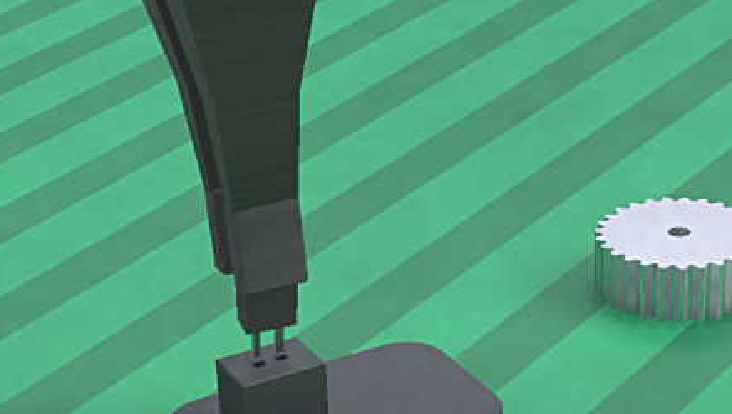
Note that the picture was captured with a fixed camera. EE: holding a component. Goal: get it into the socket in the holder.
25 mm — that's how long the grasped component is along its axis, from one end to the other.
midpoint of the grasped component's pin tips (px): [267, 353]
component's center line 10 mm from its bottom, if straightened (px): [264, 310]
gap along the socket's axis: 1 mm
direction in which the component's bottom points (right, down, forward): [0.00, 0.81, 0.59]
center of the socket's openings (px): [269, 360]

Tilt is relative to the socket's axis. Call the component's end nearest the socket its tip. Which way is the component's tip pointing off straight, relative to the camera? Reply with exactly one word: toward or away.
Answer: away
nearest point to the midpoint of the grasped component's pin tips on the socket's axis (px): [269, 354]
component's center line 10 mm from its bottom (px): [267, 313]

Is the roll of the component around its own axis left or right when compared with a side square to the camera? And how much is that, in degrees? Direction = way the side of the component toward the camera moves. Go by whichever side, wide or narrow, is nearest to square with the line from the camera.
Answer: 19° right
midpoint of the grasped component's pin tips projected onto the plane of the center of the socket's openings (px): [267, 358]

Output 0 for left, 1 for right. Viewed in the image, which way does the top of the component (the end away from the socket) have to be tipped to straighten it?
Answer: 0

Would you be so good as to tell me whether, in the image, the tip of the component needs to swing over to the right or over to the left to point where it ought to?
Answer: It needs to swing 3° over to the right.
